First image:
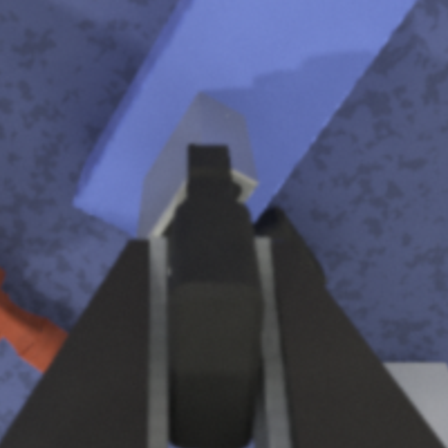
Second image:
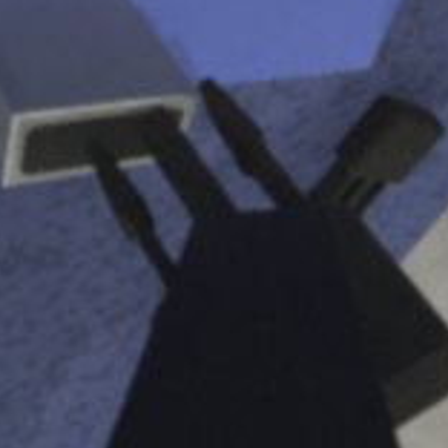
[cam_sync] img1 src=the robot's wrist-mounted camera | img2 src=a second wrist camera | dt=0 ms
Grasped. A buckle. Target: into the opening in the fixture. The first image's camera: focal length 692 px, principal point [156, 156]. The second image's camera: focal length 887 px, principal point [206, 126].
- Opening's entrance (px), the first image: [194, 223]
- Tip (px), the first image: [206, 191]
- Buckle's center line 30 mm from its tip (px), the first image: [210, 323]
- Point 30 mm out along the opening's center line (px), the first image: [198, 362]
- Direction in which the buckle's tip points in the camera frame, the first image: [0.05, -0.42, 0.91]
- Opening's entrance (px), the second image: [104, 141]
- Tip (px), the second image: [154, 126]
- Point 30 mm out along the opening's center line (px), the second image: [245, 376]
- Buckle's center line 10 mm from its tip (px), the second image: [197, 190]
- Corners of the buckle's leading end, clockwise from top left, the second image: [82, 144], [211, 75], [221, 109], [99, 176]
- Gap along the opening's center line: 0.2 mm
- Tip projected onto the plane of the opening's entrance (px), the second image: [153, 125]
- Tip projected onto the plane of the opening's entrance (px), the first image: [206, 191]
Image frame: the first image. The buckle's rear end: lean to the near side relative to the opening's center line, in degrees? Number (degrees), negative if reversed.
0
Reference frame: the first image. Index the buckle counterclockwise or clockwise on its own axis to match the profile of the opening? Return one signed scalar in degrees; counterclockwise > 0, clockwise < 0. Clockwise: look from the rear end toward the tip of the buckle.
-29
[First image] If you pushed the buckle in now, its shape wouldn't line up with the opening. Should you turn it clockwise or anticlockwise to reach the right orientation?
Turn it clockwise.
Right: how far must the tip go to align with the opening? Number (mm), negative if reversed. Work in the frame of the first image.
-1.9
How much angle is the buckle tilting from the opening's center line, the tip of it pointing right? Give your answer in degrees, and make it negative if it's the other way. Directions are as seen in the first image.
1
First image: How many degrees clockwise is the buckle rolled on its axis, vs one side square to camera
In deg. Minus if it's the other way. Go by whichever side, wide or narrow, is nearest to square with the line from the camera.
4
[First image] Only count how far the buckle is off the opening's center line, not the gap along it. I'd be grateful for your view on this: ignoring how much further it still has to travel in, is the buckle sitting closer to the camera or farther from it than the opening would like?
closer
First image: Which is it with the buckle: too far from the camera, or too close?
Too close to the camera, 5.3 mm.
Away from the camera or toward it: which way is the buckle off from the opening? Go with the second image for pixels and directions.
away
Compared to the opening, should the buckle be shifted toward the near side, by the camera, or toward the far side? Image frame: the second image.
Toward the near side, 2.0 mm.
